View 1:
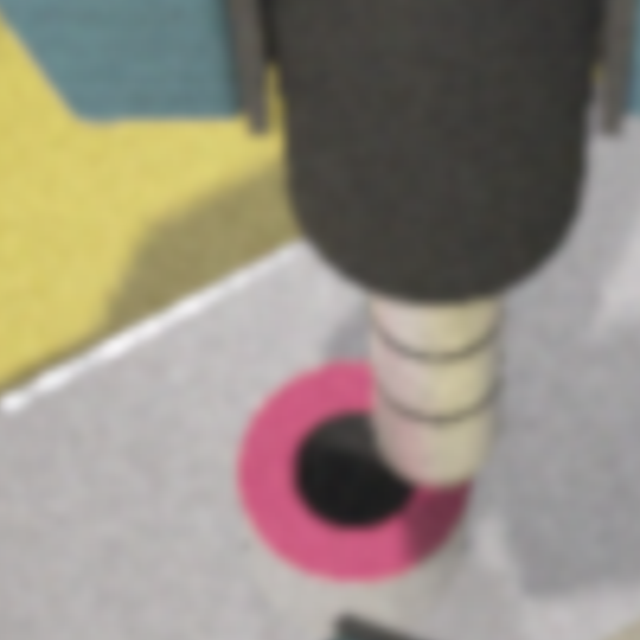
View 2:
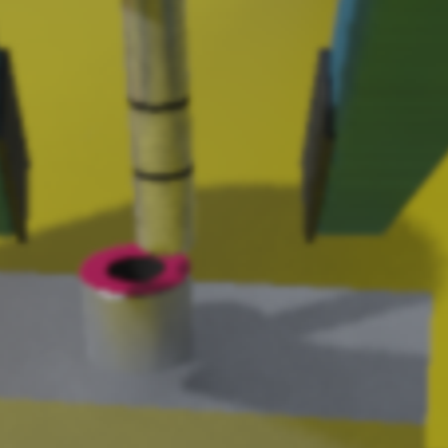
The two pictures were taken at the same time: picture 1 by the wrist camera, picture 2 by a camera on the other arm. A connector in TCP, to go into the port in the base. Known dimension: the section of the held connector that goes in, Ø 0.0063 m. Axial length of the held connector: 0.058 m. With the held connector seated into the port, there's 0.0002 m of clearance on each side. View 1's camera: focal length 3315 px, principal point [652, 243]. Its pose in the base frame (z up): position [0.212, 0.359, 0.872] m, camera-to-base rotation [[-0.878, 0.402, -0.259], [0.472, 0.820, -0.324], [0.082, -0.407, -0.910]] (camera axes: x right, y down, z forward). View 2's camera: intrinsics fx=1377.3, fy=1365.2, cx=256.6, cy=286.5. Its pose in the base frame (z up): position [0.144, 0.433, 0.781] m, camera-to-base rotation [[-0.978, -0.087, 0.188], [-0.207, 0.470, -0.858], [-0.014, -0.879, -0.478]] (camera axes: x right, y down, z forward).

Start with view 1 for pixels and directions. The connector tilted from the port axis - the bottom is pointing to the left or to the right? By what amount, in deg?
right, 1.6°

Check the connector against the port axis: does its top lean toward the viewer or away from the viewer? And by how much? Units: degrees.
away, 1.1°

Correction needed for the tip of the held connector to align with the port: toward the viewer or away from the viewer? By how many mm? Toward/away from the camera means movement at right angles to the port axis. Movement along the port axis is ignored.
toward, 0.9 mm

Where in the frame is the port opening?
[355, 470]

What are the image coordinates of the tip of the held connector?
[438, 432]

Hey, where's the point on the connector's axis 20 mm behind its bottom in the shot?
[437, 268]

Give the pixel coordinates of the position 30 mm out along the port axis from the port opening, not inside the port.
[356, 232]

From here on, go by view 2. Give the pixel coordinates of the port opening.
[135, 269]

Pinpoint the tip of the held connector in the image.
[167, 248]

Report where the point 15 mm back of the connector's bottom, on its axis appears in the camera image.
[160, 116]

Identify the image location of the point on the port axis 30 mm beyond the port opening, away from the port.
[119, 3]

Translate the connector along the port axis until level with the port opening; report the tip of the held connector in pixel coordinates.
[169, 277]

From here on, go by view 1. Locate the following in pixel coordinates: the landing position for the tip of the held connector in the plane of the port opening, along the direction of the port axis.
[437, 456]

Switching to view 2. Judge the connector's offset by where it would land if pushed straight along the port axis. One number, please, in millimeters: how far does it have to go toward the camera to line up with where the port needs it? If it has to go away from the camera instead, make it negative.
-2.3 mm

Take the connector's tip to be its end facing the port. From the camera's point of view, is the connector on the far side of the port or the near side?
The near side
